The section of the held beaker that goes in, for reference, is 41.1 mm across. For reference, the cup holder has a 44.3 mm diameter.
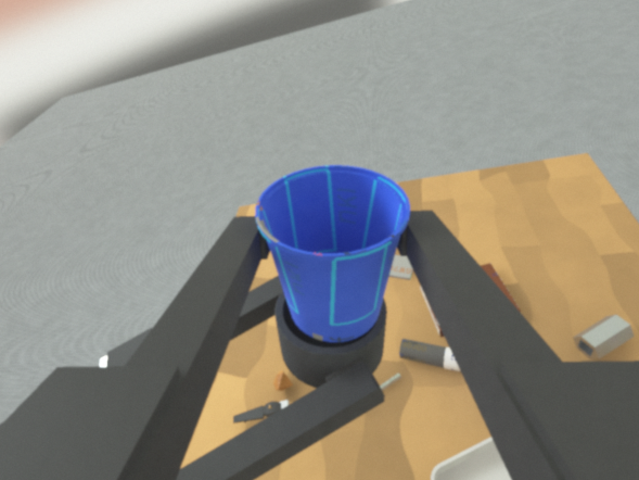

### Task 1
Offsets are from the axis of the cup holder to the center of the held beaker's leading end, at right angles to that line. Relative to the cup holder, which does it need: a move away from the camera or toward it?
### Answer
toward
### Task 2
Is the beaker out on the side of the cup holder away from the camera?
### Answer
Yes
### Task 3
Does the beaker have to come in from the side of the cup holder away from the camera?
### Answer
Yes
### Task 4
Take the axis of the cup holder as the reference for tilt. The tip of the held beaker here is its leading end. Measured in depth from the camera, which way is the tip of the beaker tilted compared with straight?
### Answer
Away from the camera
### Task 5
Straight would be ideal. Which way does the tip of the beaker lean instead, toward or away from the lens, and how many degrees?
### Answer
Away from the lens, 2°
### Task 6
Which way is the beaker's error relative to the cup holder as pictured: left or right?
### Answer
Right
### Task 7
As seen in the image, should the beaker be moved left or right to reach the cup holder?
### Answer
Left
